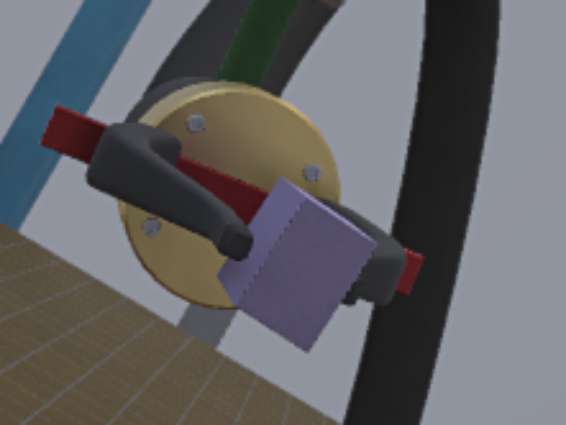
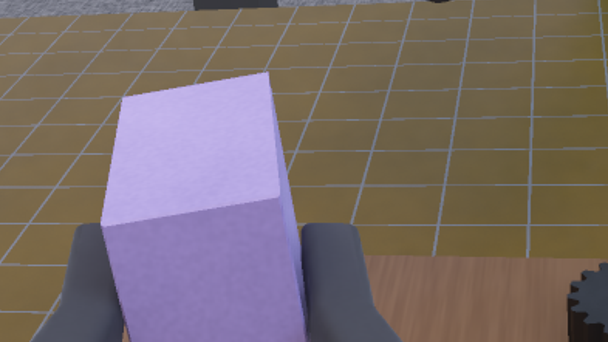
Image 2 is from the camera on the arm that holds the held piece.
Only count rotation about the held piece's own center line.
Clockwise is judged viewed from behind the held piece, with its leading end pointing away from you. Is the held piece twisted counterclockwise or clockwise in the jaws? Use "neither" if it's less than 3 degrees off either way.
Counterclockwise
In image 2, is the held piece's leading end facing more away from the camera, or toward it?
Away
